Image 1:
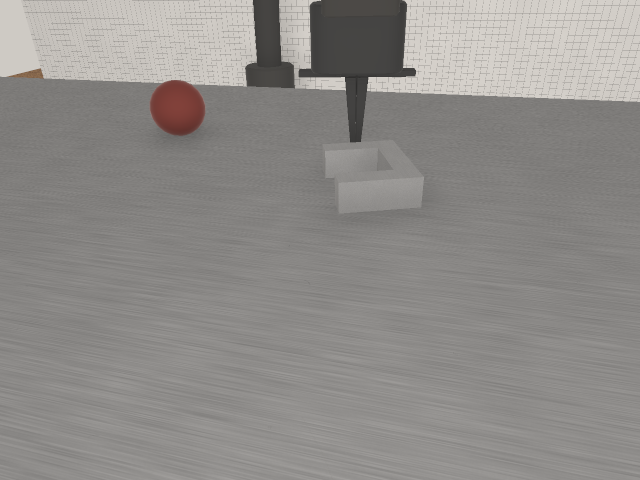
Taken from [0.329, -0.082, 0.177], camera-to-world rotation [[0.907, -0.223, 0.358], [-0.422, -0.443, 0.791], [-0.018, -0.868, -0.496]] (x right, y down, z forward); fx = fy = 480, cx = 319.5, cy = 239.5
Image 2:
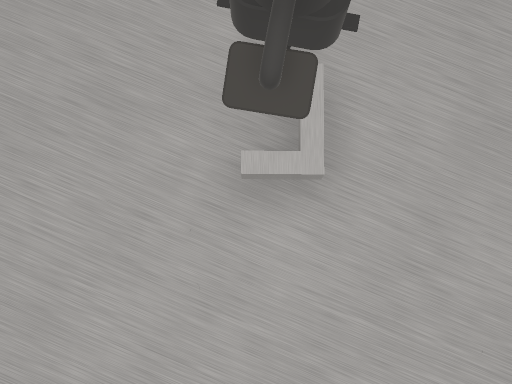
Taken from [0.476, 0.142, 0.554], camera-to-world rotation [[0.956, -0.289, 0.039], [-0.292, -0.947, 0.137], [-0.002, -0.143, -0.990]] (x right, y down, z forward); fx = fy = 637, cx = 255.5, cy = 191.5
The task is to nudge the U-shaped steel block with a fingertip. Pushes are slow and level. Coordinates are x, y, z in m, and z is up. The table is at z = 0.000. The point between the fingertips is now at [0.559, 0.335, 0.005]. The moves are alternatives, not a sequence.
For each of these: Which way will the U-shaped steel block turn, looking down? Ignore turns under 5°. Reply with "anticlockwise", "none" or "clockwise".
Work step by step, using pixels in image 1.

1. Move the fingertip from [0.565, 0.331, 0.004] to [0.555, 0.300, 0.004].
Center of mass: [376, 173]
Path: [361, 157] to [368, 168]
Looking along the push, its line passes 0.001 m left of the center of mass.
That leaves almost no lever to turn it.
Answer: none

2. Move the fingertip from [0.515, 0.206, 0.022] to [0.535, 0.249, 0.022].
Center of mass: [376, 173]
Path: [384, 195] to [379, 172]
Looking along the push, its line passes 0.001 m right of the center of mass.
That leaves almost no lever to turn it.
Answer: none

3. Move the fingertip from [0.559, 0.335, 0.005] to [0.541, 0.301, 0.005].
Center of mass: [376, 173]
Path: [355, 156] to [355, 169]
Looking along the push, its line passes 0.018 m right of the center of mass.
Pushing on the right turns it counterclockwise.
Answer: anticlockwise

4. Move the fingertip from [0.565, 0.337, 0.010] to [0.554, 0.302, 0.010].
Center of mass: [376, 173]
Path: [358, 150] to [366, 162]
Looking along the push, its line passes 0.001 m right of the center of mass.
That leaves almost no lever to turn it.
Answer: none
